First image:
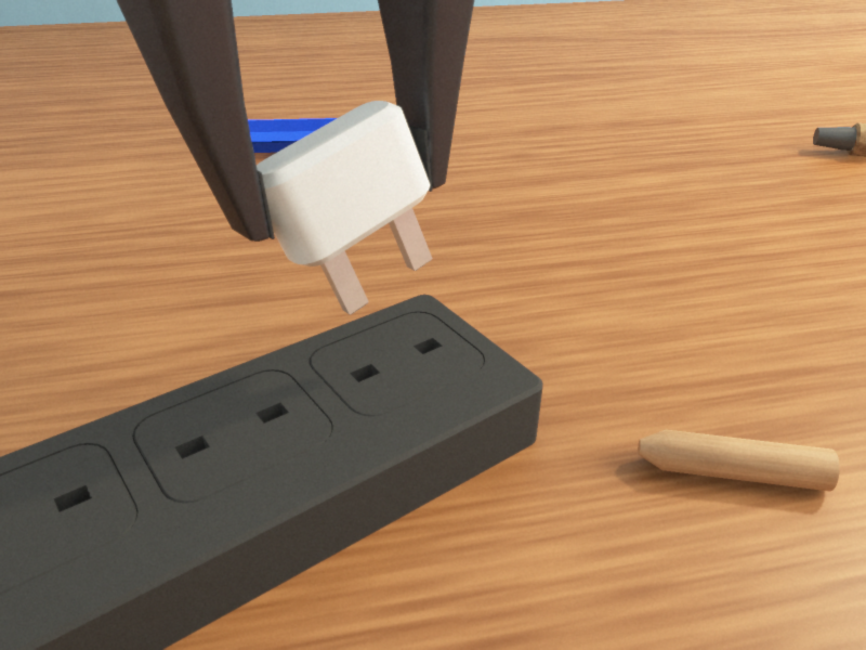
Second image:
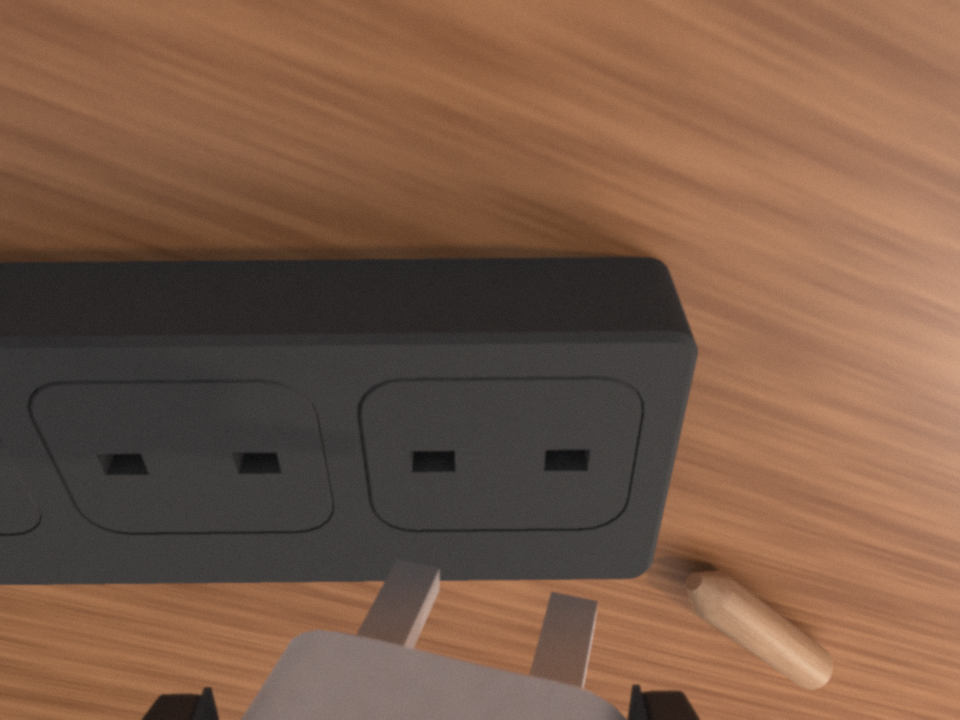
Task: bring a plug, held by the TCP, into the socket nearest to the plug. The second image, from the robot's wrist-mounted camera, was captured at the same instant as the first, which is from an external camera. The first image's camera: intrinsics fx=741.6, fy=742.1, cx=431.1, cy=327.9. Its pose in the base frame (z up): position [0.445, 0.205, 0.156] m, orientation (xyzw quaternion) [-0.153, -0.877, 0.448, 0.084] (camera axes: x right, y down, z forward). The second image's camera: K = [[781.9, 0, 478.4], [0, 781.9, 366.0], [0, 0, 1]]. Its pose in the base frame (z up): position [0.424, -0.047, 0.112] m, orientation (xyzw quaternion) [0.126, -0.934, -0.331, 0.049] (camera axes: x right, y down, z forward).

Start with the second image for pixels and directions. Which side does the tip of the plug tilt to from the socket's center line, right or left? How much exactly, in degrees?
15° right

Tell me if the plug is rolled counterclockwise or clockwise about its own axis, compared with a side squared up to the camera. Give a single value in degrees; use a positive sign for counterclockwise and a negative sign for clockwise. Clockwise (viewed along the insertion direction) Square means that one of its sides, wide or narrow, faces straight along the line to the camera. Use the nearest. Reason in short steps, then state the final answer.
Across its tip, its midline runs from (398, 568) to (597, 609)
Square to the camera, that would run from (400, 551) to (592, 626)
So it's rolled about 13° counterclockwise
=> 13

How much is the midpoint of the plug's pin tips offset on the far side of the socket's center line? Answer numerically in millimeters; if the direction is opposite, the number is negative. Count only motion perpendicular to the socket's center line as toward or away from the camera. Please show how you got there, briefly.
The second image: tip at (494, 588), socket at (499, 461)
The first image: tip at (388, 285), socket at (397, 359)
Let g be the gap along the axis, d the offset away from the second image's camera, and s the offset to the right in the second image
s ≈ -1.4 mm
In the second image it looks 17.4 mm out along the axis: 0.72 g + 0.7 d + 0.01 s = 17.4
In the first image it looks 20.0 mm out along the axis: 0.79 g - 0.51 d + 0.35 s = 20.0
Solving: g = 25.2 mm, d = -1.1 mm
=> -1.1

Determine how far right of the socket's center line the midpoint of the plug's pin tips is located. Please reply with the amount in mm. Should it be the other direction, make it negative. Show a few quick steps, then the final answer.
Tip at (494, 588), socket at (499, 461)
Gap along the axis ≈ 25.3 mm
Pushed straight in, it lands at (491, 456)
Its miss has a component of 8.6 px left
Scale that way ≈ 6.1 px/mm
Offset = 8.6 / 6.1 = 1.4 mm
=> -1.4

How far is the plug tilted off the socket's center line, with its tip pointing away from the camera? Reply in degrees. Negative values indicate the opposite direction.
13

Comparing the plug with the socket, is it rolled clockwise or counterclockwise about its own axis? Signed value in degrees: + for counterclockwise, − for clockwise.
0
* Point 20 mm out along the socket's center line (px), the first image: (395, 301)
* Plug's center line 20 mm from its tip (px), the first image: (360, 222)
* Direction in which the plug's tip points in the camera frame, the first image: [0.33, 0.78, 0.54]
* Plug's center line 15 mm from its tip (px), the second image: (465, 671)
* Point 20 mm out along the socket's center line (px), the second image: (503, 561)
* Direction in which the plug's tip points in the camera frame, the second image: [0.26, -0.43, 0.87]
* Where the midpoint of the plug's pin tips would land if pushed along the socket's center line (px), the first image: (391, 359)
